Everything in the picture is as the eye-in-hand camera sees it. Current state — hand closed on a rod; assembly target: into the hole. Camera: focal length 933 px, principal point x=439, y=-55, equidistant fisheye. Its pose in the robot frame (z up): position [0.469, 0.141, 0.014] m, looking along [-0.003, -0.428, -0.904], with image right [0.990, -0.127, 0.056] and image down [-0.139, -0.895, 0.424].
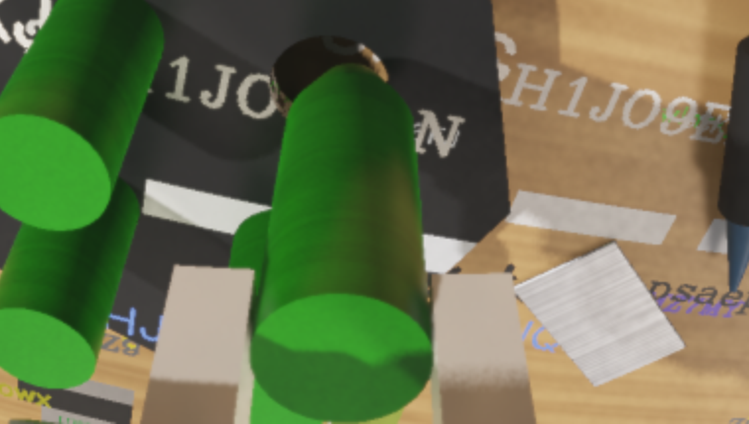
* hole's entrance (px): x=328, y=87
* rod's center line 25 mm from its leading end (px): x=347, y=178
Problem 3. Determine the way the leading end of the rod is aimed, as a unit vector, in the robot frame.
[-0.02, -0.12, -0.99]
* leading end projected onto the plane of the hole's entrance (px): x=351, y=89
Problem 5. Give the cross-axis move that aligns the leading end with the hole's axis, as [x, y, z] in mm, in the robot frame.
[-3.7, 1.0, 0.0]
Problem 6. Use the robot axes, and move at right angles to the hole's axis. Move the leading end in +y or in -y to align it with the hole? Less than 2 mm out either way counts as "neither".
neither
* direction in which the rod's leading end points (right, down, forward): [-0.06, -0.31, 0.95]
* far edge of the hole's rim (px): x=326, y=134
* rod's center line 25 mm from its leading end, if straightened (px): x=347, y=195
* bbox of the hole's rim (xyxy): [269, 36, 388, 134]
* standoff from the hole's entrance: 2.0 mm
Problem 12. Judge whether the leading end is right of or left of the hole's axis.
right
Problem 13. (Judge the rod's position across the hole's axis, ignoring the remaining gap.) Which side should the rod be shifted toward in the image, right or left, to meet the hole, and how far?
Left, 3.8 mm
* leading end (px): x=351, y=95
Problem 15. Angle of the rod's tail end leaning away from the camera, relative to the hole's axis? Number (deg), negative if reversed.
-7
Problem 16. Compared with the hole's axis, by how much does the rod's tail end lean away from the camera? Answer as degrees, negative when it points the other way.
-7
